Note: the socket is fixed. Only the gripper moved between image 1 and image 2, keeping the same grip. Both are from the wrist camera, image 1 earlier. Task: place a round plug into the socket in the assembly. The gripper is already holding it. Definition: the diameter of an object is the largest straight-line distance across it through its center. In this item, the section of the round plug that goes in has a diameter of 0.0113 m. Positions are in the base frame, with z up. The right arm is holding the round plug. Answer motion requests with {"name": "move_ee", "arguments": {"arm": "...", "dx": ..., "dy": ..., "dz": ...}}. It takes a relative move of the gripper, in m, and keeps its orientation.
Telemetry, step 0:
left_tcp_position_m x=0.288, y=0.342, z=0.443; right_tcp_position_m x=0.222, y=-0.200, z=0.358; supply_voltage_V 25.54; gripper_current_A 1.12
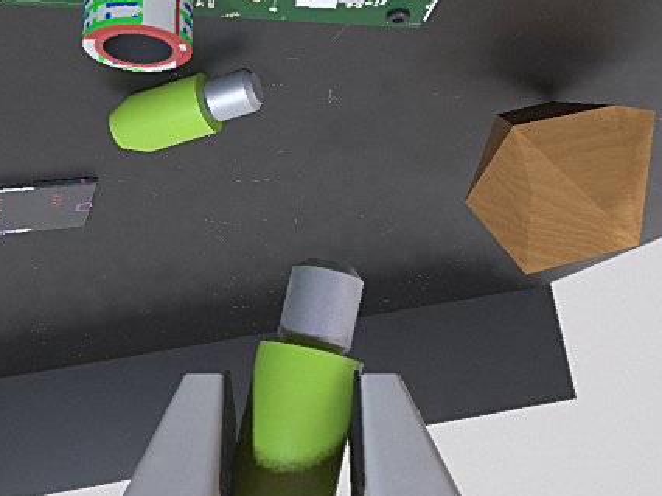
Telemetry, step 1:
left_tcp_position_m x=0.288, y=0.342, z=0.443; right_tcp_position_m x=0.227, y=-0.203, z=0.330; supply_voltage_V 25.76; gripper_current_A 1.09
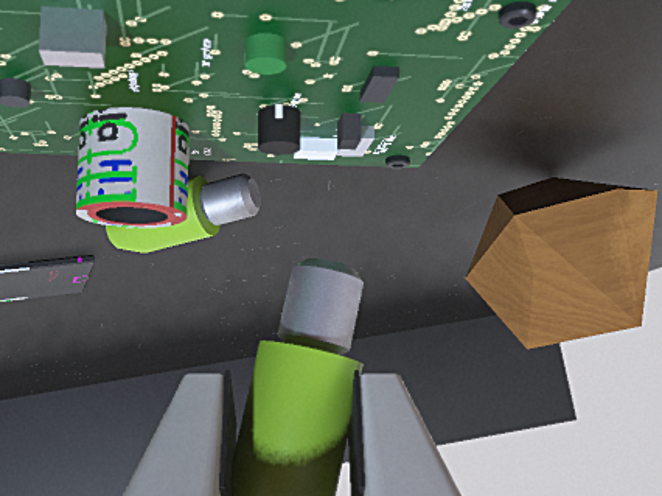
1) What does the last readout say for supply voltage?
25.76 V
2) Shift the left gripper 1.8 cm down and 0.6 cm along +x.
{"name": "move_ee", "arguments": {"arm": "left", "dx": 0.006, "dy": 0.000, "dz": -0.018}}
